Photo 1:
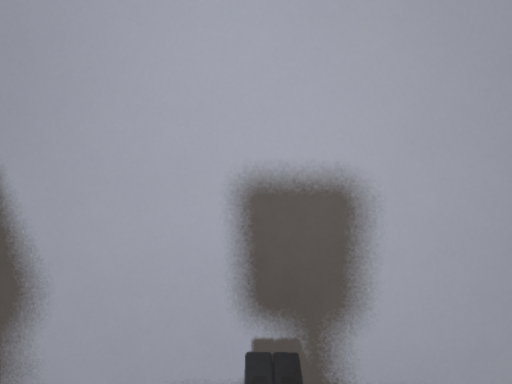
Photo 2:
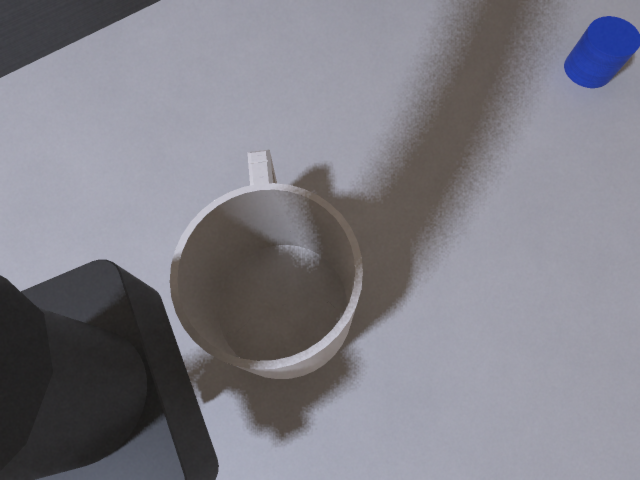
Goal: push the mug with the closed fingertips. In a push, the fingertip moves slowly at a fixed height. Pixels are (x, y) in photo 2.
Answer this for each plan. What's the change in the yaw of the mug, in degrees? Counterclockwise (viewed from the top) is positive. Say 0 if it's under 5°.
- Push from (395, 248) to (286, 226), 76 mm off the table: 21
